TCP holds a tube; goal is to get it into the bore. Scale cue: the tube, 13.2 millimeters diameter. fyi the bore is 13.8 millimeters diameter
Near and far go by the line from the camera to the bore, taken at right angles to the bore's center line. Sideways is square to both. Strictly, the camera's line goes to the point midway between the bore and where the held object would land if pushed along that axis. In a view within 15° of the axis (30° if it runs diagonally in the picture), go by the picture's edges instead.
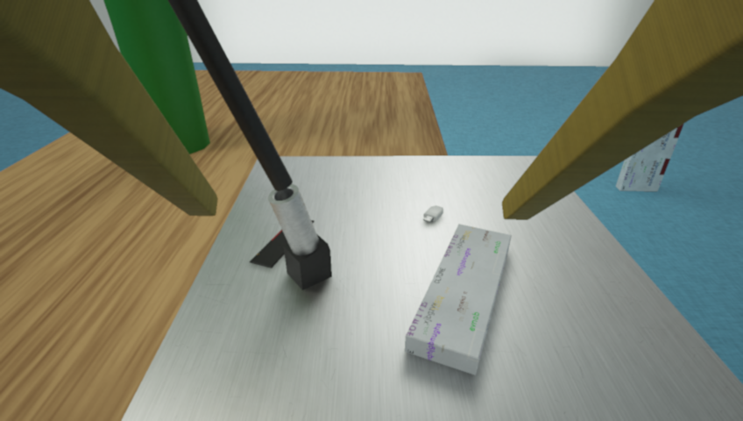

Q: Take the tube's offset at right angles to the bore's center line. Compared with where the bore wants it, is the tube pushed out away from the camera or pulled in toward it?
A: Pulled in

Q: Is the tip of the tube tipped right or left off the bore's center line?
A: Right

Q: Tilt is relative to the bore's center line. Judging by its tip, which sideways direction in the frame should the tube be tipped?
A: Left

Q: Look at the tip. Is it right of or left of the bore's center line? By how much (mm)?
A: Right, 2.4 mm

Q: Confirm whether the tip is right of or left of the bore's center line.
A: Right

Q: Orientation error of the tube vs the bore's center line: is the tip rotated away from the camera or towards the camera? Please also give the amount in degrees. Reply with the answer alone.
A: Towards, 6 degrees
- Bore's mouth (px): (283, 193)
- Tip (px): (283, 184)
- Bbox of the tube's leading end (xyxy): [274, 178, 292, 191]
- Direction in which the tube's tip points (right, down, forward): [0.32, 0.76, 0.57]
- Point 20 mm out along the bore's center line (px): (273, 170)
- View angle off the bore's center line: 57 degrees
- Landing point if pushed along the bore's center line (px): (288, 196)
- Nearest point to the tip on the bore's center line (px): (278, 182)
